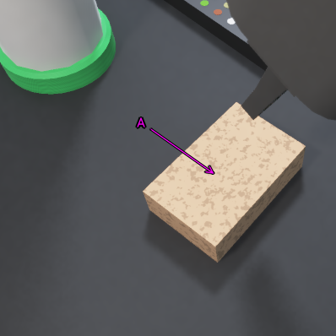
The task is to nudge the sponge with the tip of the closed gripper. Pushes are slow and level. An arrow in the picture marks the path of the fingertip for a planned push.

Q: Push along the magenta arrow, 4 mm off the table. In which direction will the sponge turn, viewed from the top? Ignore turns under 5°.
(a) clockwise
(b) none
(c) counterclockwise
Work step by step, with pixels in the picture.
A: The push goes from [151, 129] to [212, 172].
In the picture, it goes mostly right.
The center of mass is at [227, 178]. Projected to the push's height, it's at [227, 184].
The push's line passes through the center of mass.
Pushing right, through the center of mass, slides it with almost no turn.
Answer: b
